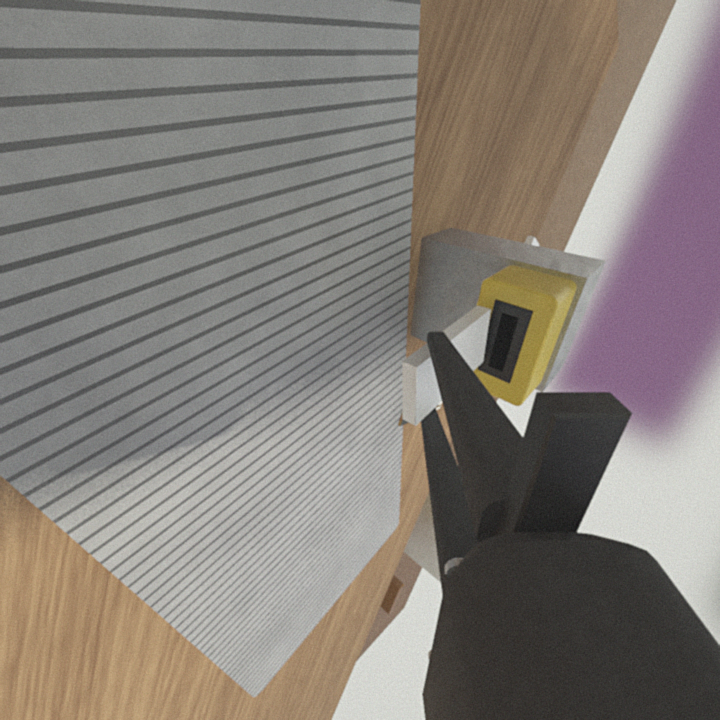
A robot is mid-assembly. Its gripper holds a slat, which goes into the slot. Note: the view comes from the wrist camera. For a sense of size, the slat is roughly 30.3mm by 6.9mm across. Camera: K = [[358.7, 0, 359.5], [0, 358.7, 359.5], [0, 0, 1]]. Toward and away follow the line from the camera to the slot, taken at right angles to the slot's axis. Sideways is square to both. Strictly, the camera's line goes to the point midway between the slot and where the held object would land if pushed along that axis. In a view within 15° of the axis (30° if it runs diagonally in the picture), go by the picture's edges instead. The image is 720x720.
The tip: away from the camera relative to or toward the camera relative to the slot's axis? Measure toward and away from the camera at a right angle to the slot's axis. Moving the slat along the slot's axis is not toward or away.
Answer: away
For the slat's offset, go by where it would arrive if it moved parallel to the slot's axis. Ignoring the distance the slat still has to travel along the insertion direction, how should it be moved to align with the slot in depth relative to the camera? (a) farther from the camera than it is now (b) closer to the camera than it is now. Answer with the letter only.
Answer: b
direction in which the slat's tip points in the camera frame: [0.67, -0.45, 0.59]
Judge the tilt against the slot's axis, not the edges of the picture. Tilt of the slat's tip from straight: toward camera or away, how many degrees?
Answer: Toward, 3°
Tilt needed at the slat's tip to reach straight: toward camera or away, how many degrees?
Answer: Away, 3°
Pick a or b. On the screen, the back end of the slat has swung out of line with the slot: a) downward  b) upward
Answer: a
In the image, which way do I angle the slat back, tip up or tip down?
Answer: Tip down
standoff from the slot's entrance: 4 mm
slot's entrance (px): [502, 343]
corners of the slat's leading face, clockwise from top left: [477, 305], [490, 308], [483, 361], [471, 357]
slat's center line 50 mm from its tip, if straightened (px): [425, 376]
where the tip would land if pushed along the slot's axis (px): [483, 331]
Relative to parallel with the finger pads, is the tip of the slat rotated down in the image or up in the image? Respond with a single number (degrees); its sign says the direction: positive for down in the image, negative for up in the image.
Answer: -6
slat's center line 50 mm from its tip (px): [424, 381]
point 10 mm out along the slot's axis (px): [493, 351]
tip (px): [480, 334]
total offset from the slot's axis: 11 mm
